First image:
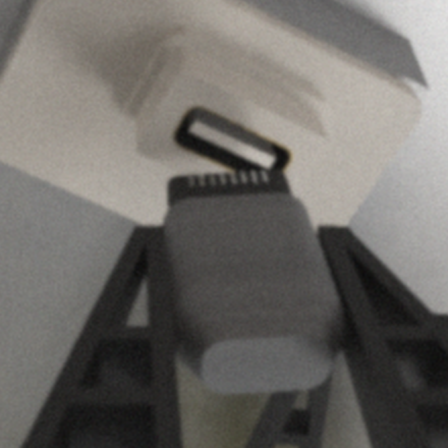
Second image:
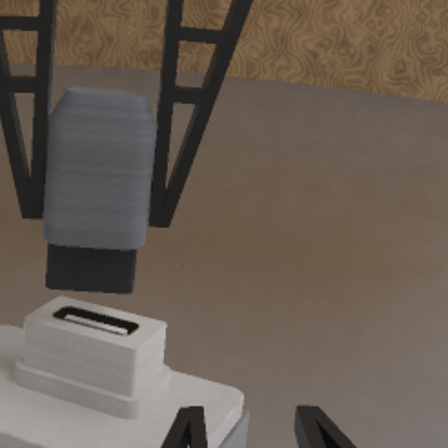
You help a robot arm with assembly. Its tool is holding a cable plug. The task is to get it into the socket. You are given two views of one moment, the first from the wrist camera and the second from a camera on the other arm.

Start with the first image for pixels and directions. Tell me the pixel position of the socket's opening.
(233, 146)
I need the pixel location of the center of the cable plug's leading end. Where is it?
(226, 190)
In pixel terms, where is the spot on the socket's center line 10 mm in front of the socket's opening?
(238, 174)
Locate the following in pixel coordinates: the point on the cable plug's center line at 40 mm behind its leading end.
(261, 344)
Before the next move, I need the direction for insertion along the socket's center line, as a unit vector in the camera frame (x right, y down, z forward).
[0.01, -0.44, 0.90]
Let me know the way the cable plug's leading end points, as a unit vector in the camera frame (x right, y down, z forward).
[-0.02, -0.46, 0.89]
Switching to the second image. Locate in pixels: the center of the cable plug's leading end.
(89, 286)
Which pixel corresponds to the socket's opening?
(95, 320)
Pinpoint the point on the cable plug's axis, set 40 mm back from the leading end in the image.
(104, 111)
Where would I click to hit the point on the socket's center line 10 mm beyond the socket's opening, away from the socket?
(97, 280)
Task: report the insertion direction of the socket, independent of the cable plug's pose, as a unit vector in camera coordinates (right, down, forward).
[-0.08, 0.90, 0.42]
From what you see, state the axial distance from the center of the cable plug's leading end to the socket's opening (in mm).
9.9 mm
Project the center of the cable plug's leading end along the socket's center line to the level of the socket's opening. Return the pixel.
(87, 325)
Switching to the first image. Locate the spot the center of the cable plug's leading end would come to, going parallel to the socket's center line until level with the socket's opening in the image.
(221, 163)
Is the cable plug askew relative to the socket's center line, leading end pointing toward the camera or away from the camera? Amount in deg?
toward, 1 degree
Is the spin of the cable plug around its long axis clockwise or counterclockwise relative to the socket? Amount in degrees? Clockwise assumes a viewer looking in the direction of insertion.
counterclockwise, 30 degrees
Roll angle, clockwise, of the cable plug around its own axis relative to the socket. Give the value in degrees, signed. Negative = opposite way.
-30
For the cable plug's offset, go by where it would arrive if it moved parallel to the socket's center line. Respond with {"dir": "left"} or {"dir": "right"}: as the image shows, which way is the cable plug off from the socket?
{"dir": "left"}
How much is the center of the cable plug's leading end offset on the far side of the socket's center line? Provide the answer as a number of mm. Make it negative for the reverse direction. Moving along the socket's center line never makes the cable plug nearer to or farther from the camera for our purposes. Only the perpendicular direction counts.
2.8
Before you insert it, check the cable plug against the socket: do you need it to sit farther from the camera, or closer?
Closer
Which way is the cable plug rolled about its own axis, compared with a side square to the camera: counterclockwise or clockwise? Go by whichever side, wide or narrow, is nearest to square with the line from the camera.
clockwise
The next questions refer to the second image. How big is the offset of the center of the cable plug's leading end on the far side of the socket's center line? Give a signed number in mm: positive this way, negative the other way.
-3.2
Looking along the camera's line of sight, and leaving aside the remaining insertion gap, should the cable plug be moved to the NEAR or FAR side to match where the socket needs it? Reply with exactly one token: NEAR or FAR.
FAR
